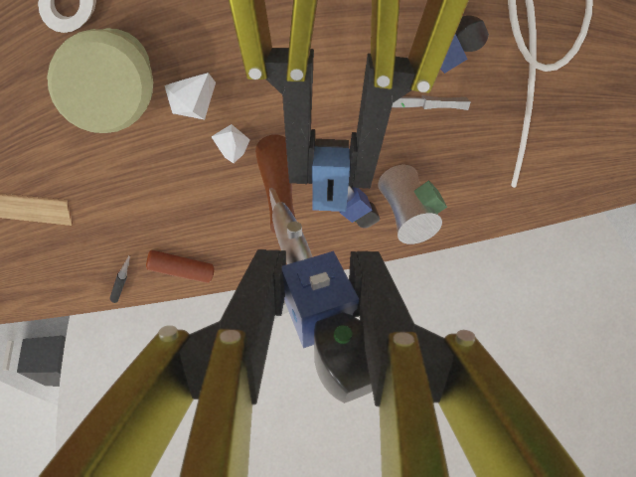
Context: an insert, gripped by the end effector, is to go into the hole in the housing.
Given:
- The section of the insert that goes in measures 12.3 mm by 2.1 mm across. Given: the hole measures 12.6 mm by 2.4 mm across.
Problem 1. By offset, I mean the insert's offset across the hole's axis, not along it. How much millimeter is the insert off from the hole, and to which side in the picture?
26.5 mm to the left

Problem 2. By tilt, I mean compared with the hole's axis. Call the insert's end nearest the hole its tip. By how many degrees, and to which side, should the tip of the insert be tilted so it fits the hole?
24° to the right

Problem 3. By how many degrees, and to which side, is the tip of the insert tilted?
24° to the left

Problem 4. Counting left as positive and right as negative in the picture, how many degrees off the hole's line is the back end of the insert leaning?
-24°
